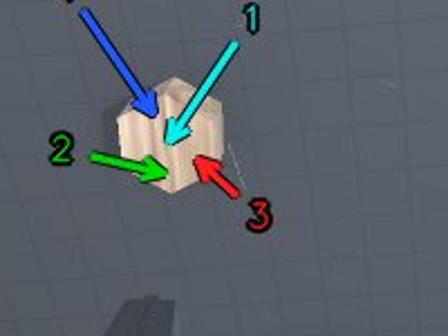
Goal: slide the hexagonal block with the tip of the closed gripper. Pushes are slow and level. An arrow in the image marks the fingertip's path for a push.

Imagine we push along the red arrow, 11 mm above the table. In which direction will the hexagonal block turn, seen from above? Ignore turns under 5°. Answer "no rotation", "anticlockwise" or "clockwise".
no rotation
